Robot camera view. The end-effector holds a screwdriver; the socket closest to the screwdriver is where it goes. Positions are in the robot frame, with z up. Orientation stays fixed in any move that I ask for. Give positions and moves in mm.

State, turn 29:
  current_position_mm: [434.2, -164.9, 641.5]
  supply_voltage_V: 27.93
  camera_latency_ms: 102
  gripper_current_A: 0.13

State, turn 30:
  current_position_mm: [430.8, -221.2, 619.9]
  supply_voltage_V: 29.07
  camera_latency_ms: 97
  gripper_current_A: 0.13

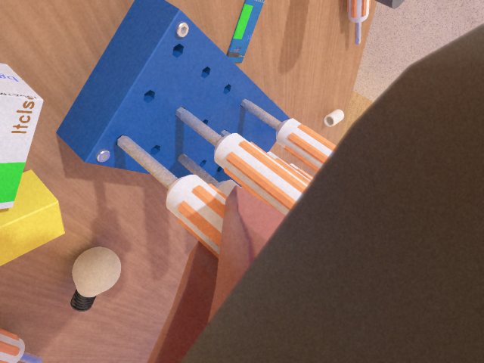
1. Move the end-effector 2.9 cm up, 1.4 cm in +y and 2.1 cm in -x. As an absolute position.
[409.8, -207.2, 648.9]
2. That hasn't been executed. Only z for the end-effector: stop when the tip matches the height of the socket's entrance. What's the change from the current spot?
[0.0, 0.0, -3.3]
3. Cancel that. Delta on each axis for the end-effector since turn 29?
[-3.4, -56.3, -21.6]
